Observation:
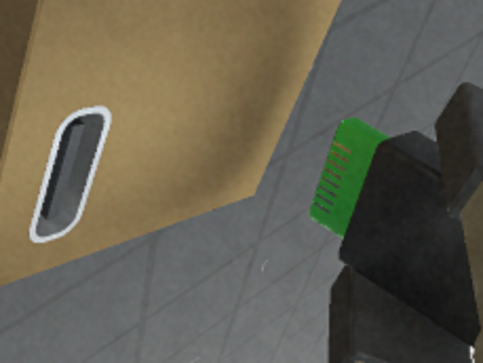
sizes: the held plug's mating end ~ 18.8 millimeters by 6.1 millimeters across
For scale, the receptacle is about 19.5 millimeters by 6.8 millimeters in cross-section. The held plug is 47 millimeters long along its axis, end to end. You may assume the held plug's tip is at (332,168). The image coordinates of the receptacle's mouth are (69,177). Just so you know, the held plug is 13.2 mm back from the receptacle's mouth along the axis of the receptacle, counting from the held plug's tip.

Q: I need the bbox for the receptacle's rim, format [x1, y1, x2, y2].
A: [31, 109, 109, 241]
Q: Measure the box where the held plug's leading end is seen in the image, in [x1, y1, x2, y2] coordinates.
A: [305, 114, 359, 220]
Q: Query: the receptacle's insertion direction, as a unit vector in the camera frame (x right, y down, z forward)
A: [-0.75, -0.62, 0.24]
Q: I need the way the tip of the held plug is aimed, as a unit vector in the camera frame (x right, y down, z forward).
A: [-0.79, -0.52, 0.33]
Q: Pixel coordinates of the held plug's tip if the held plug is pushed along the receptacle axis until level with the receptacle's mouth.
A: (274,122)
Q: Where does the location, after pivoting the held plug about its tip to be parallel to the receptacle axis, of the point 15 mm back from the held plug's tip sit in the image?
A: (400,222)
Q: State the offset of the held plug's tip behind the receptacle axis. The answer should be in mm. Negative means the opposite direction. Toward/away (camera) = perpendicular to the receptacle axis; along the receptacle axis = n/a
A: 36.1
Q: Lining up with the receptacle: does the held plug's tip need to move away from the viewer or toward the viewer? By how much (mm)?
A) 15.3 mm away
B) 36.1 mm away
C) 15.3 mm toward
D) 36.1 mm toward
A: D
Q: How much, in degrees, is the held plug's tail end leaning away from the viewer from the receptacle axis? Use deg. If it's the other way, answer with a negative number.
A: -6
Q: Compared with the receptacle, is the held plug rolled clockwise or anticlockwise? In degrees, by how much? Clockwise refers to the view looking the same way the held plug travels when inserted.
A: 0 deg
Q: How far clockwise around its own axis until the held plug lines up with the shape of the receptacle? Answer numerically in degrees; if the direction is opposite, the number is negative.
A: 0
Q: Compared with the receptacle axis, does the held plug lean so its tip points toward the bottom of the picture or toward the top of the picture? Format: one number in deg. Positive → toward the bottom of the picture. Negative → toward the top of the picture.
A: 6
